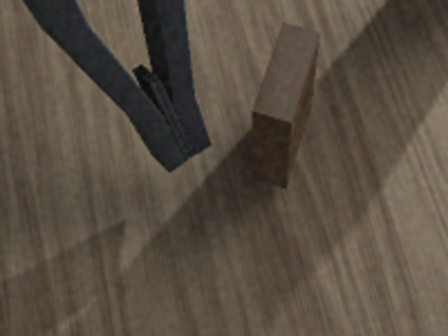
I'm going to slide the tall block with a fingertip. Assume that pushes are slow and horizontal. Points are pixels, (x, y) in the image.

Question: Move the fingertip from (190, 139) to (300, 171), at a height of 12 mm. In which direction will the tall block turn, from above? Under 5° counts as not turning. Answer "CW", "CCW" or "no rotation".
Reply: CCW
